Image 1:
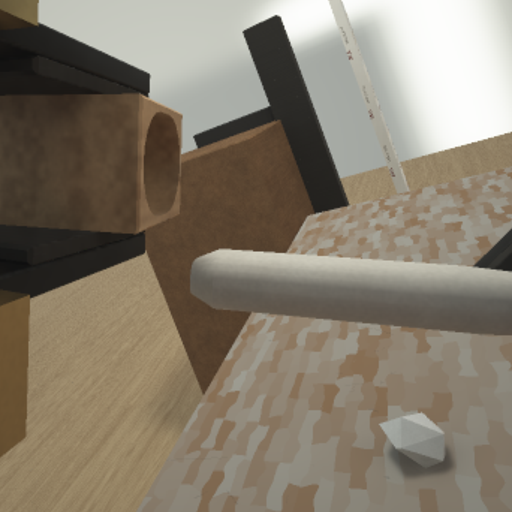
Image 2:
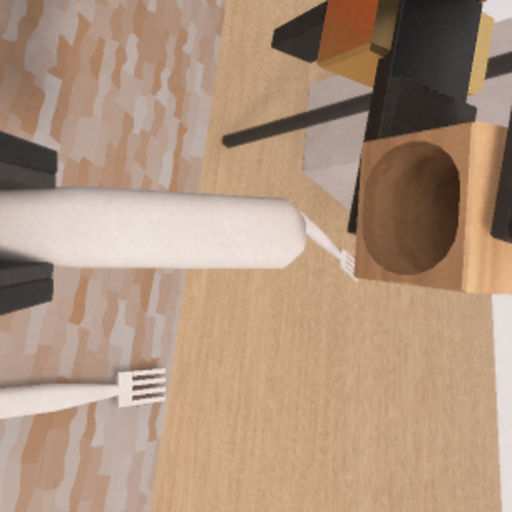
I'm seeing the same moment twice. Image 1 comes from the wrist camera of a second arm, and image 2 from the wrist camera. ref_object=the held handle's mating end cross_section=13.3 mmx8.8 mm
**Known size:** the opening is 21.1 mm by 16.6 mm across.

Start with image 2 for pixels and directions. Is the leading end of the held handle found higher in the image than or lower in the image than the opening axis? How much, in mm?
6.3 mm lower
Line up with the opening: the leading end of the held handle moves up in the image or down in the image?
up
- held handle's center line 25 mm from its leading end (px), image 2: (177, 230)
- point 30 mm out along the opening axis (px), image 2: (242, 188)
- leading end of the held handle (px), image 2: (296, 233)
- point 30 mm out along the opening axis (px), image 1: (360, 169)
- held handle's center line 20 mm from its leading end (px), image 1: (315, 285)
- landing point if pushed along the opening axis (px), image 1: (169, 273)
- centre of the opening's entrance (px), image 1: (164, 164)
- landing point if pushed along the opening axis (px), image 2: (315, 235)
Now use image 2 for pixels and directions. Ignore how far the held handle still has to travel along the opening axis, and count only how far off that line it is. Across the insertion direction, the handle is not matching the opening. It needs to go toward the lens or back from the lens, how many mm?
Toward the lens, 18.6 mm.
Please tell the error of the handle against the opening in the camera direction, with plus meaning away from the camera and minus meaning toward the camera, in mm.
+18.6 mm
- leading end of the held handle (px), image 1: (194, 275)
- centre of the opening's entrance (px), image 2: (406, 208)
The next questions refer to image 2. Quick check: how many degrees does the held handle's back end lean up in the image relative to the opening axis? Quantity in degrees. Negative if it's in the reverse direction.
-3
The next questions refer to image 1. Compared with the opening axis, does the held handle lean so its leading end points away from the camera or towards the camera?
towards
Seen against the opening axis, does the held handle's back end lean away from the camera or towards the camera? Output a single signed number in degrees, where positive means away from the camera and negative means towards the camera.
3
